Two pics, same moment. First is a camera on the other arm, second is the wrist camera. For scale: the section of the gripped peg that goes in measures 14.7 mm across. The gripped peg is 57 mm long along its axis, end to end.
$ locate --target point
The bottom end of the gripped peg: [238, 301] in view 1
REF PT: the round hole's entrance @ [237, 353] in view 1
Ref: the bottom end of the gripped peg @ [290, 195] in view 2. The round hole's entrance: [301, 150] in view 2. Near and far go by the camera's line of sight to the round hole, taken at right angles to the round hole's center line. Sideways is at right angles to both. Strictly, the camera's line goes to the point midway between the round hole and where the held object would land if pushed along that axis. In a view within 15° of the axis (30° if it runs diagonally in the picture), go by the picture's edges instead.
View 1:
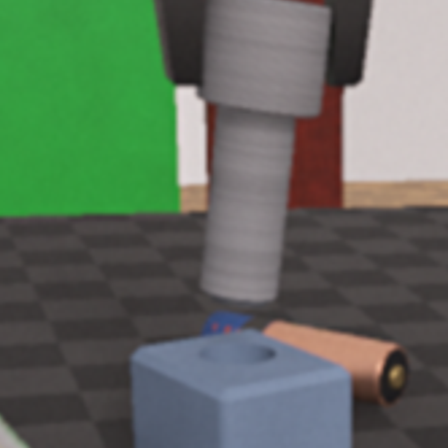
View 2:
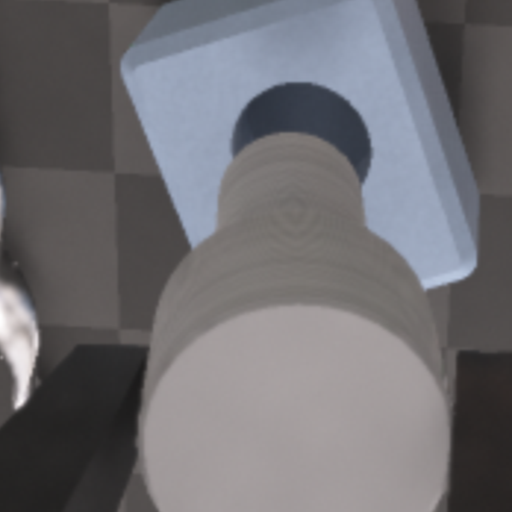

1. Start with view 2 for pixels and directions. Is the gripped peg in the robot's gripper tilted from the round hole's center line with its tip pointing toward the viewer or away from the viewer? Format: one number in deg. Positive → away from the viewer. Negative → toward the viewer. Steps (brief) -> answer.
Tip at [290, 195]
50 mm back along its center line: [297, 404]
If it were straight, that would be at [218, 408]
The difference has a component of 26.8 px toward the viewer
At about 11.55 px/mm, that's 26.8 / 11.55 = 2.3 mm
Its tail end leans asin(2.3 / 50) = 3° that way, so its tip points away from the viewer
Answer: +3
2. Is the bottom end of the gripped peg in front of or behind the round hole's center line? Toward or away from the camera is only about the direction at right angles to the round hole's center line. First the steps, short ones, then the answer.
View 2: tip at [290, 195], round hole at [301, 150]
View 1: tip at [238, 301], round hole at [237, 353]
Let g be the gap along the axis, d the offset away from view 2's camera, and s the offset to the right in view 2
s ≈ 0.4 mm
In view 2 it looks 4.7 mm out along the axis: 0.32 g + 0.95 d = 4.7
In view 1 it looks 10.3 mm out along the axis: 0.96 g - 0.28 d - 0.02 s = 10.3
Solving: g = 11.1 mm, d = 1.2 mm
Answer: behind
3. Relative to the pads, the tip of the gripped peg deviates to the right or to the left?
left
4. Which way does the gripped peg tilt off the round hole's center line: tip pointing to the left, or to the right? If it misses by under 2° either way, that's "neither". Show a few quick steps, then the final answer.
Tip at [290, 195]
50 mm back along its center line: [297, 404]
If it were straight, that would be at [218, 408]
The difference has a component of 73.2 px to the right
At about 13.03 px/mm, that's 73.2 / 13.03 = 5.6 mm
Its tail end leans asin(5.6 / 50) = 6° that way, so its tip points to the left
Answer: left
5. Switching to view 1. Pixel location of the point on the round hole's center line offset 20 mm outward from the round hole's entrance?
[235, 254]
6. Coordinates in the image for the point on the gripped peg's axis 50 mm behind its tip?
[264, 38]
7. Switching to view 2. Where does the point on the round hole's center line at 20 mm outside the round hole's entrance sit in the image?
[280, 212]
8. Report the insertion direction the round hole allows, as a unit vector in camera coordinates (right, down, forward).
[0.02, -0.42, 0.91]
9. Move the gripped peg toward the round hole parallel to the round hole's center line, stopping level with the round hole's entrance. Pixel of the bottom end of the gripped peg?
[301, 162]
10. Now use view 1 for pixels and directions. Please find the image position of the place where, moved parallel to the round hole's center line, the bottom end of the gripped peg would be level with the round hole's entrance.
[239, 355]
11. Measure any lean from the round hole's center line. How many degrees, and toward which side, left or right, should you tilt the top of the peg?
7 degrees, left
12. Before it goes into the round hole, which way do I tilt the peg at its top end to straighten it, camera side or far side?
Camera side
